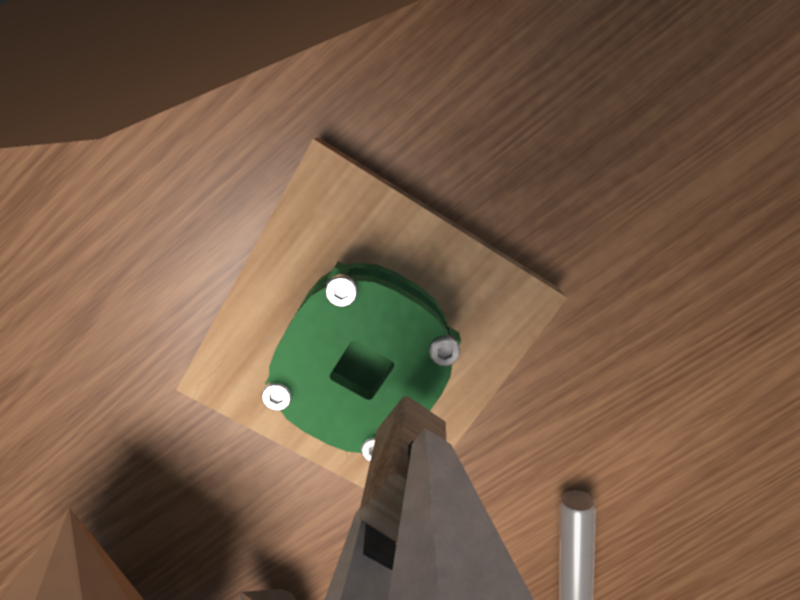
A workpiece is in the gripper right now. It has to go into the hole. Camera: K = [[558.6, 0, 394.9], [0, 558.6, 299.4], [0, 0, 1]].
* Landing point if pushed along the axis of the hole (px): [410, 398]
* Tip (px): [411, 427]
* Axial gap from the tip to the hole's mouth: 11.9 mm

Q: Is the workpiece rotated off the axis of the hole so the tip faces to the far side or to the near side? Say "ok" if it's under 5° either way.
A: ok

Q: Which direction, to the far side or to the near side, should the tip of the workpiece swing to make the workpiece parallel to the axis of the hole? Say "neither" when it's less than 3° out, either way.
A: neither
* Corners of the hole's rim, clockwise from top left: [352, 338], [396, 363], [370, 401], [327, 378]
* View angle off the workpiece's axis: 31°

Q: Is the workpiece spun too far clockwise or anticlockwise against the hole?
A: clockwise
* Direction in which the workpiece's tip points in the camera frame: [0.08, -0.31, 0.95]
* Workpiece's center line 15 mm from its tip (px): [406, 472]

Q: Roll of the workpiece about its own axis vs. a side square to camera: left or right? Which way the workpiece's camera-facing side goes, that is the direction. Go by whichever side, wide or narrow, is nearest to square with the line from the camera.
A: Right

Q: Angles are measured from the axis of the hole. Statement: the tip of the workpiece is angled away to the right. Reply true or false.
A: true
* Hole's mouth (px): [361, 370]
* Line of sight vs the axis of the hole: 26°
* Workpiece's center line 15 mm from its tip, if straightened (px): [411, 473]

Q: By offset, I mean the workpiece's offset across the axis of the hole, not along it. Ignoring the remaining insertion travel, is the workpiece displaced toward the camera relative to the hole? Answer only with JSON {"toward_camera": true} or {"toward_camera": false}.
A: {"toward_camera": false}

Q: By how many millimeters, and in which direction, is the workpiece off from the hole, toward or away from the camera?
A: 5.7 mm away from the camera
